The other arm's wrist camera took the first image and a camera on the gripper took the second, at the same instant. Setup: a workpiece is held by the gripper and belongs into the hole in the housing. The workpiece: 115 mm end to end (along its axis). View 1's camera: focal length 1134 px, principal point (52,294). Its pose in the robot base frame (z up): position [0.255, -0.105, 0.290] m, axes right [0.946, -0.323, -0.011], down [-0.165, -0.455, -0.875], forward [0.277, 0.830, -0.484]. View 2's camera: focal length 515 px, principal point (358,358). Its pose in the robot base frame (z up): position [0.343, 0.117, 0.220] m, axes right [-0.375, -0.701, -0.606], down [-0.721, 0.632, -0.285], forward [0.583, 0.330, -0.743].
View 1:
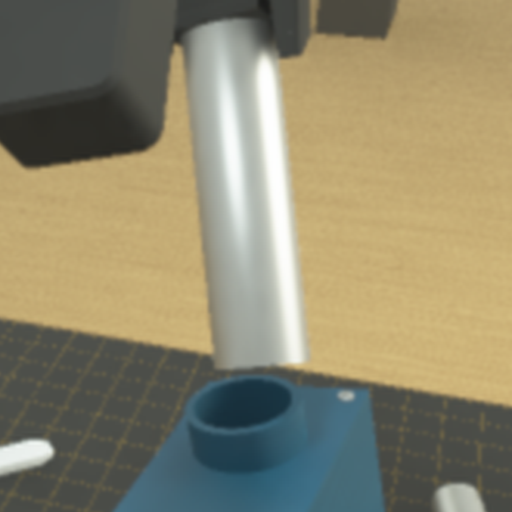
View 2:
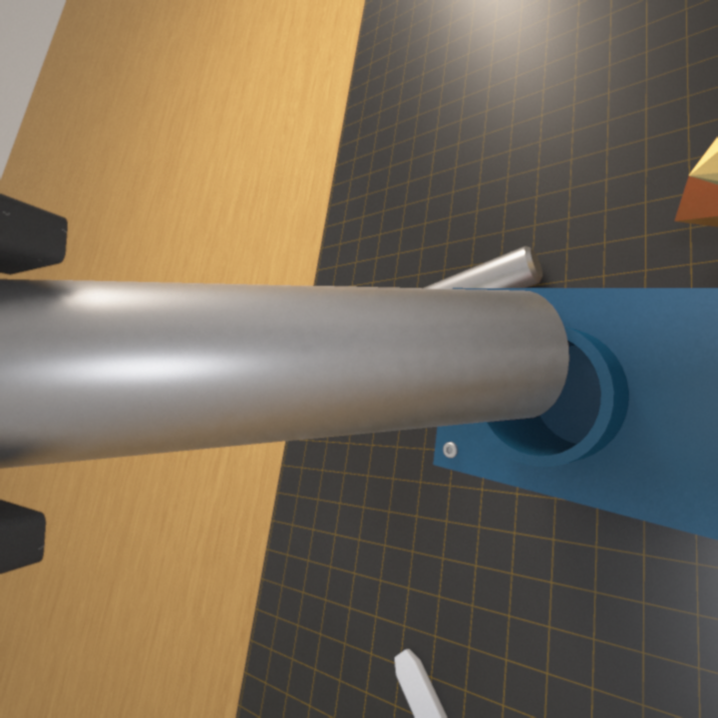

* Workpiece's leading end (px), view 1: (262,365)
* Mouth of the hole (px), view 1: (242,403)
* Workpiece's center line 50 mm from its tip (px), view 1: (243,188)
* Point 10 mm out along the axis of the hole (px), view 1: (236,372)
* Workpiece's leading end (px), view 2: (520,354)
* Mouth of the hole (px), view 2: (535,393)
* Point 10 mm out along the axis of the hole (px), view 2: (517,393)
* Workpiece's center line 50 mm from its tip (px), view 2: (288,363)
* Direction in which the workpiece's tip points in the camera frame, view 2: [0.92, -0.03, 0.39]
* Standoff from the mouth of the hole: 13.2 mm
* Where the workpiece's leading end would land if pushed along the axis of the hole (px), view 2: (544,358)
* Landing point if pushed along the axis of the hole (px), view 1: (269,406)

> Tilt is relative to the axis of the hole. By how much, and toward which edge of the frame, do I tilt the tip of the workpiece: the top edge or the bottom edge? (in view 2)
6° toward the bottom edge

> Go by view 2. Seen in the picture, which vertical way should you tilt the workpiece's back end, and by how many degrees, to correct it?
Up, 6°

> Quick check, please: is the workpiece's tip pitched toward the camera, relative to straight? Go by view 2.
Yes

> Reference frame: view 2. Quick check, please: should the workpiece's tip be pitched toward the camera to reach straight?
No

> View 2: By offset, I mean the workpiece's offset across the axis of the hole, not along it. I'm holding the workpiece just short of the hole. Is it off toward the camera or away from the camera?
It's off toward the camera.

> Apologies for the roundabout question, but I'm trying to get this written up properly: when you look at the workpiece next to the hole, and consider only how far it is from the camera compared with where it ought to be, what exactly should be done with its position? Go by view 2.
Move it farther from the camera

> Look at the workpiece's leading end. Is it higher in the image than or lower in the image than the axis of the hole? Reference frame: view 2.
Higher

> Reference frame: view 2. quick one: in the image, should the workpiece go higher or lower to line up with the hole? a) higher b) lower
b

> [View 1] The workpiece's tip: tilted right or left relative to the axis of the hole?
Left

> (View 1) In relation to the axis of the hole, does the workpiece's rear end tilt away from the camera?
Yes

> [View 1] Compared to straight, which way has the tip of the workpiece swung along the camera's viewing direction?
Toward the camera
